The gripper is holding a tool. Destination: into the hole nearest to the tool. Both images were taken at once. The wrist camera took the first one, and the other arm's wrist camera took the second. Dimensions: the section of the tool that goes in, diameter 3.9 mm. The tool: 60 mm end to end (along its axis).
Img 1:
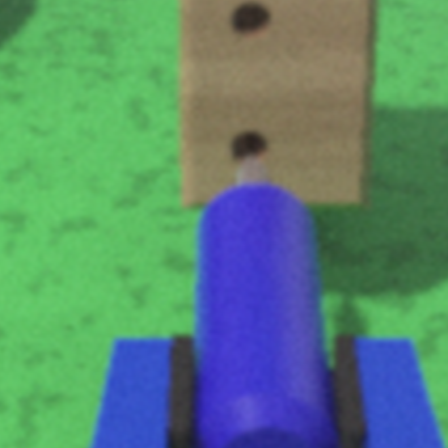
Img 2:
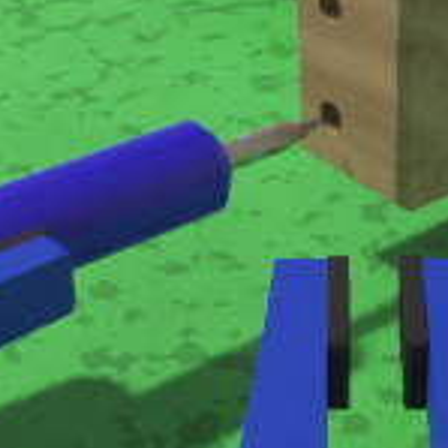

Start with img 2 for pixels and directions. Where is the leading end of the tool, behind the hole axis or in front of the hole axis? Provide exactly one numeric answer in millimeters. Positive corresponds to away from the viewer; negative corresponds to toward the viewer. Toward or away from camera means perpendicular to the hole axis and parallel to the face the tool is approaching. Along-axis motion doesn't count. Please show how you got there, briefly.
Img 2: tip at (319, 122), hole at (330, 117)
Img 1: tip at (251, 155), hole at (249, 148)
Let g be the gap along the axis, d the offset away from img 2's camera, and s the offset downward in img 2
s ≈ 0.1 mm
In img 2 it looks 1.7 mm out along the axis: 0.83 g + 0.56 d = 1.7
In img 1 it looks 0.2 mm across the axis (right is positive): -0.86 d + 0.51 s = 0.2
Solving: g = 2.2 mm, d = -0.2 mm
Answer: -0.2

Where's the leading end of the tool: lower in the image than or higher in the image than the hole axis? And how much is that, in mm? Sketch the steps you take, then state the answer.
Tip at (319, 122), hole at (330, 117)
Gap along the axis ≈ 2.1 mm
Pushed straight in, it lands at (331, 118)
Its miss has a component of 0.4 px toward the bottom of the picture
Scale that way ≈ 7.31 px/mm
Offset = 0.4 / 7.31 = 0.1 mm
Answer: Lower, 0.1 mm

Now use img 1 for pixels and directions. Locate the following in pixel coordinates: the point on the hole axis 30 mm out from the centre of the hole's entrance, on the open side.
(254, 275)

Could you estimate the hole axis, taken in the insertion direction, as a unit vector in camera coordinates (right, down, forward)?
[0.00, -0.50, 0.87]

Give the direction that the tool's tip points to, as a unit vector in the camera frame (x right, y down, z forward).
[0.00, -0.50, 0.87]

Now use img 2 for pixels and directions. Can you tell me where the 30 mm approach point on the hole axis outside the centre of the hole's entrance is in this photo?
(144, 187)

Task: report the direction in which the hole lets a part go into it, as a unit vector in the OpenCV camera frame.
[0.78, -0.32, 0.55]

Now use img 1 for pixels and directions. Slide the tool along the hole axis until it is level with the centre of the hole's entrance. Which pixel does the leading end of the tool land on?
(251, 148)
